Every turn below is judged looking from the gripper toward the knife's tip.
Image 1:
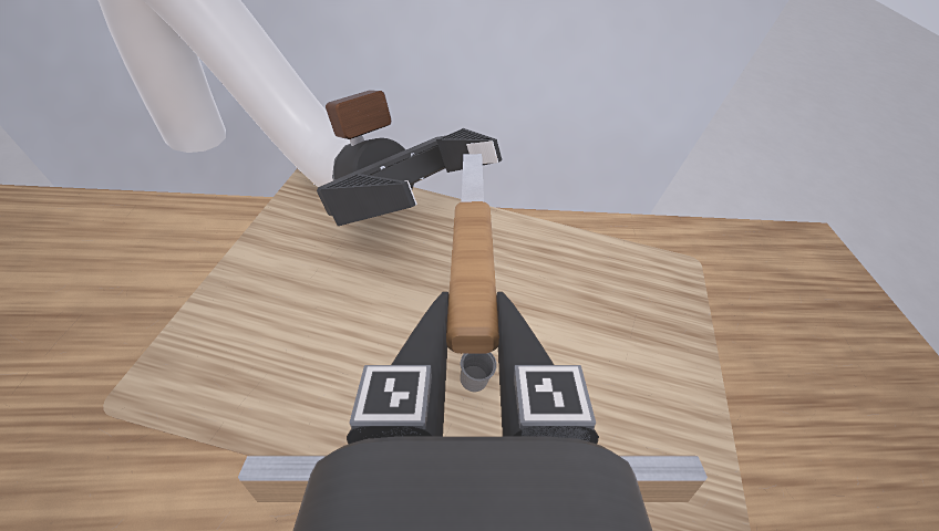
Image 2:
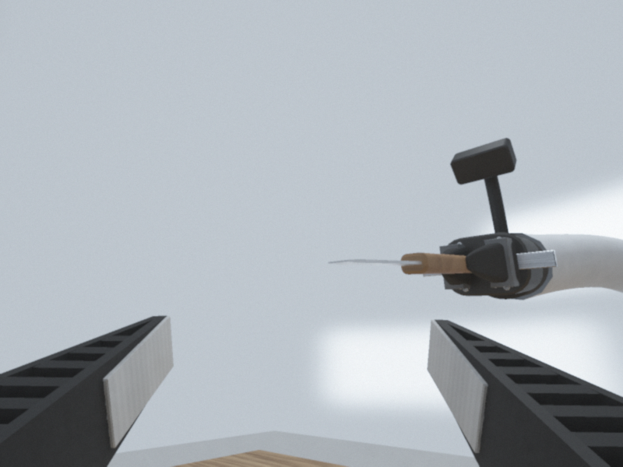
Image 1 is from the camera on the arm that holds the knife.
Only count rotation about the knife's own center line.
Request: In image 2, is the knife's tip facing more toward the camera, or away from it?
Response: toward

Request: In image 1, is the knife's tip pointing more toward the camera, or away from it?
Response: away

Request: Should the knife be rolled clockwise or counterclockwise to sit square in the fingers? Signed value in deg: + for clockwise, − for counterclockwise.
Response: 1

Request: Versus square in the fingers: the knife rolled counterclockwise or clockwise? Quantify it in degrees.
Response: counterclockwise, 1°
